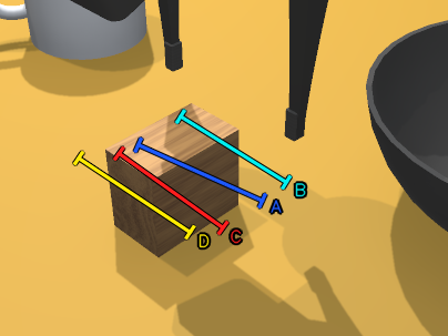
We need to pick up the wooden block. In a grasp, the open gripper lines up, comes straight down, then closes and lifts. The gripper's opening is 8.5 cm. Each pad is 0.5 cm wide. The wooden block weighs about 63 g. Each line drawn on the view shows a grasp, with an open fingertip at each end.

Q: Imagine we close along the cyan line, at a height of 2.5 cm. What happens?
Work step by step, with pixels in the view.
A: Open fingertips: (180, 116) and (286, 182)
Way in: clear.
Between the pads: nothing. They close 0.8 cm to the side of it.
Answer: The fingers miss it, and close on air.
